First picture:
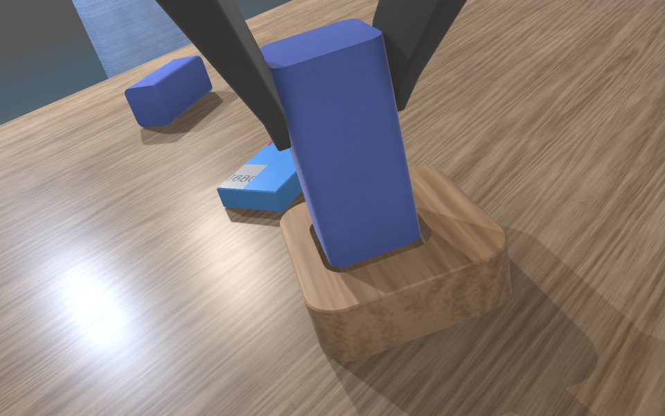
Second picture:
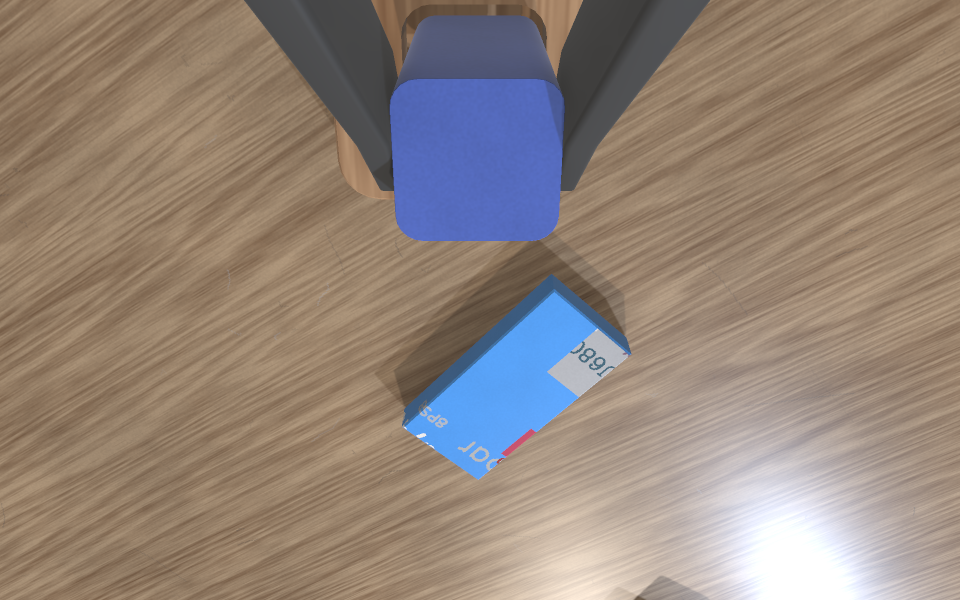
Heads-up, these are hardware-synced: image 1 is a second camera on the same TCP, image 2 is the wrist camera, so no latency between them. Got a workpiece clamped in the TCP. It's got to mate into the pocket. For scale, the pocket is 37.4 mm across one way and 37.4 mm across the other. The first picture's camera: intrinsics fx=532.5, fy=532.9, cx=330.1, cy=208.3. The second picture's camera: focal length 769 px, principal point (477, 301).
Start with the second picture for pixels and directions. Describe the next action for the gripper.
It's lined up and straight, so push it straight in.
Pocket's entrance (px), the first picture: (367, 230)
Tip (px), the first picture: (365, 230)
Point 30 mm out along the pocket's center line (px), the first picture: (348, 153)
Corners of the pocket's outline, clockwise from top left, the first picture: (305, 221), (398, 189), (439, 239), (329, 278)
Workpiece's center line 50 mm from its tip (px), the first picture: (330, 95)
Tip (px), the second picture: (477, 79)
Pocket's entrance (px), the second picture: (474, 79)
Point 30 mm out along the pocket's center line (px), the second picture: (472, 111)
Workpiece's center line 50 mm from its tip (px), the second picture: (477, 137)
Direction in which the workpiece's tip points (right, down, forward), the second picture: [0.00, -0.49, 0.87]
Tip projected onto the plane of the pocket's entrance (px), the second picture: (477, 79)
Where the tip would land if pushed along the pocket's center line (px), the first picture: (365, 231)
